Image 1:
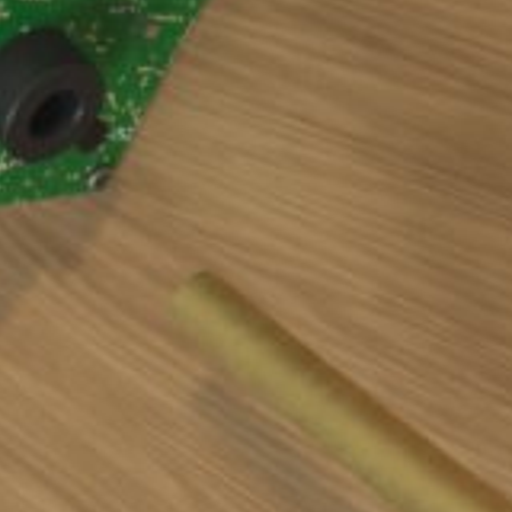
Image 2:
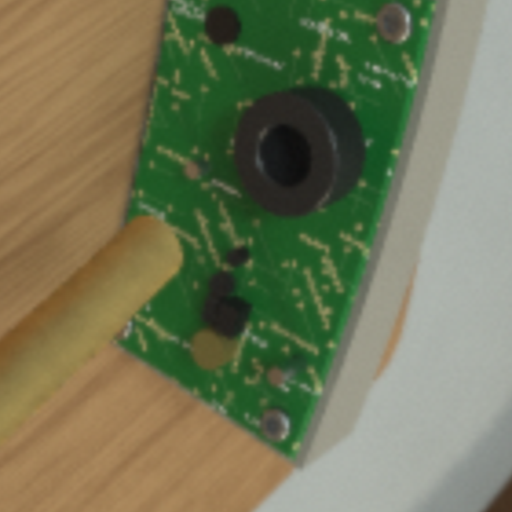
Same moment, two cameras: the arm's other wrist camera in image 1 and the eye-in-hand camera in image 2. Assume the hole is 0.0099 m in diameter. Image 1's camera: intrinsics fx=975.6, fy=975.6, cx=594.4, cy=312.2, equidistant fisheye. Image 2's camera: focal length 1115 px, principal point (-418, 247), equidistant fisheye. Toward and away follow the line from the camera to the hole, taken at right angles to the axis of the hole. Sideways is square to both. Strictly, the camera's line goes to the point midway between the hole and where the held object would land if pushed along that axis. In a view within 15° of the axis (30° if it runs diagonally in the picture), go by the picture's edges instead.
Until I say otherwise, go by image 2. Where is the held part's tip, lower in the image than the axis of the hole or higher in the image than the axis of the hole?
lower
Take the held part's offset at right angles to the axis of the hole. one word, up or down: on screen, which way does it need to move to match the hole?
up
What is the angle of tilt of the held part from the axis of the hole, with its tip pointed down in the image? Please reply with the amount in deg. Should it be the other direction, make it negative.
-16
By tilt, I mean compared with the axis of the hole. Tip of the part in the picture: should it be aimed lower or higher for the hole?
lower
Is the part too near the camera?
Yes
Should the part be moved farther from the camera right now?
Yes
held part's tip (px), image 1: (197, 299)
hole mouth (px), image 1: (56, 115)
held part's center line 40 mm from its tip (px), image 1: (400, 465)
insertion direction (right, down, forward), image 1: [-0.73, -0.68, 0.12]
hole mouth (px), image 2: (283, 155)
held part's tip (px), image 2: (152, 247)
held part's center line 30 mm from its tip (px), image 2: (19, 373)
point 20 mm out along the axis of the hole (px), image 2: (220, 176)
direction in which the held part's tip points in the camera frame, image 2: [0.79, -0.48, 0.38]
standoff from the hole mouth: 45.4 mm
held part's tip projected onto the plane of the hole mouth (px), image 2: (311, 186)
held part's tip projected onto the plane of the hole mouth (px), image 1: (32, 104)
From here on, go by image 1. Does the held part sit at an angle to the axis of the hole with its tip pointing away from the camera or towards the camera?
away
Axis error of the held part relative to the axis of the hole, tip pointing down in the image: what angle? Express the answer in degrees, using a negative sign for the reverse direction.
6
